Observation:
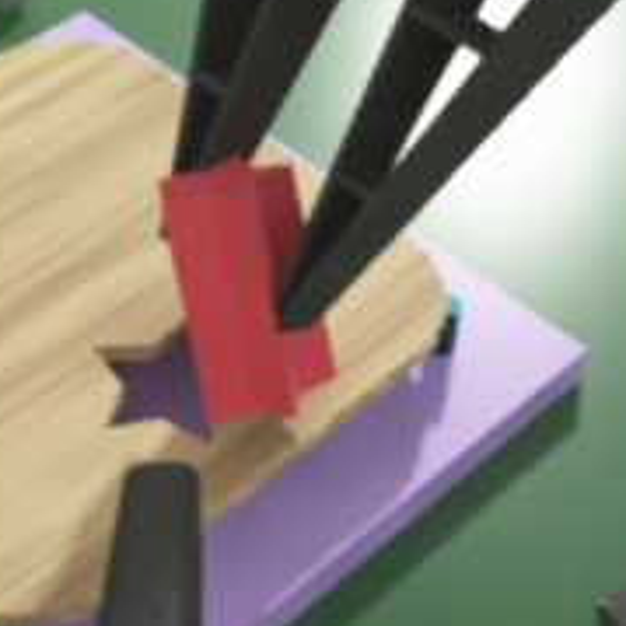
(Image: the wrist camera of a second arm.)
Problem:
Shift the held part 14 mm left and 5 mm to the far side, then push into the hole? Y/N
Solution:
No. Tilt the held part's top 14° right and 22° to the near side, pivoting on its lower end. Roll it 2° counterclockwise, as seen from its top. Then make that move, and push it straight in.
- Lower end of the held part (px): (265, 392)
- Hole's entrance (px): (171, 380)
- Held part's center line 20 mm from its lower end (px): (237, 268)
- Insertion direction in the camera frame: [-0.02, 0.78, 0.63]
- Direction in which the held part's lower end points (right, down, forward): [0.21, 0.93, 0.29]
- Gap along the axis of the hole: 4 mm
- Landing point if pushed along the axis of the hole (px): (264, 411)
